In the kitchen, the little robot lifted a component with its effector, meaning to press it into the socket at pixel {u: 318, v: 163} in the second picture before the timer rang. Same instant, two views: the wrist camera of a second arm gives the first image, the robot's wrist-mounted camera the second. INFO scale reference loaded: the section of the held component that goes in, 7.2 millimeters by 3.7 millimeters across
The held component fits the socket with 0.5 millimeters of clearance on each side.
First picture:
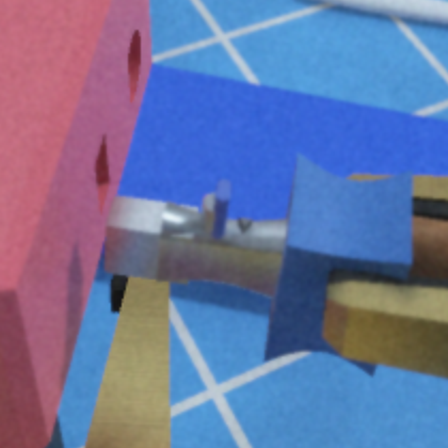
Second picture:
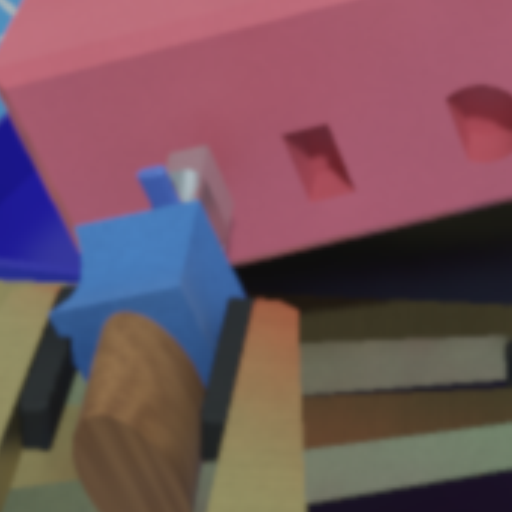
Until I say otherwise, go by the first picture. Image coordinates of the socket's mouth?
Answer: (102, 174)
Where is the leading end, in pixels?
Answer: (109, 234)
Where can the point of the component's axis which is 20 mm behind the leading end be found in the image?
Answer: (315, 264)
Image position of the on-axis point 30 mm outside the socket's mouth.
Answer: (388, 203)
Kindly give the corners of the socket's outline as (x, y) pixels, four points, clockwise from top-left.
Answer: (104, 131), (110, 182), (100, 216), (94, 165)
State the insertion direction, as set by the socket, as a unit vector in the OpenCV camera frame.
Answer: [-0.99, -0.10, -0.02]
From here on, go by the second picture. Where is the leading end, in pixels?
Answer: (202, 176)
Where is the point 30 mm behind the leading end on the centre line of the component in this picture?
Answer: (151, 403)
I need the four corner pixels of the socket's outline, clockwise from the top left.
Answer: (281, 134), (327, 123), (356, 191), (310, 202)
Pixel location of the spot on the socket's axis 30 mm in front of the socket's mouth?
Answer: (279, 364)
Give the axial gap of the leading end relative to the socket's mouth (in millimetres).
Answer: 3.0 mm
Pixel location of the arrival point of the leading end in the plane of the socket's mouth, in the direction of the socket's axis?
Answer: (207, 159)
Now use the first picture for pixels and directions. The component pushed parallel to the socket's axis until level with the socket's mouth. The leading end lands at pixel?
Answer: (77, 230)
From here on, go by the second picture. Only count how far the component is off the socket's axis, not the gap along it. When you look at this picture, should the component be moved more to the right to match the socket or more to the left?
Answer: right
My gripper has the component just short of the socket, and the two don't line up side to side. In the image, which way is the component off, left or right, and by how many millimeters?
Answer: Left, 10.4 mm
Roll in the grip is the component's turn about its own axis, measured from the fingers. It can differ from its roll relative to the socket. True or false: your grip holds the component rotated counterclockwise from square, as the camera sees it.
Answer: True
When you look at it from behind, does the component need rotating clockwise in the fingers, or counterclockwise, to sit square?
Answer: clockwise
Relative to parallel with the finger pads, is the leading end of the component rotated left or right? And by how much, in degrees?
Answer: Left, 1°
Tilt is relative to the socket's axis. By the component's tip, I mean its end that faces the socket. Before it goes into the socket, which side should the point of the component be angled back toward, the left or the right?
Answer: It should be angled back toward the right.
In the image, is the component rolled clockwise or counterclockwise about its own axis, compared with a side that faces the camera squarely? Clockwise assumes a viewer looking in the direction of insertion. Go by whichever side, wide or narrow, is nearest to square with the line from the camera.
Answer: Counterclockwise
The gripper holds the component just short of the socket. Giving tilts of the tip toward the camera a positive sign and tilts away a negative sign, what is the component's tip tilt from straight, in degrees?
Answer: +4°
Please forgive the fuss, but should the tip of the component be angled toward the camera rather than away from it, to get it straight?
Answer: No
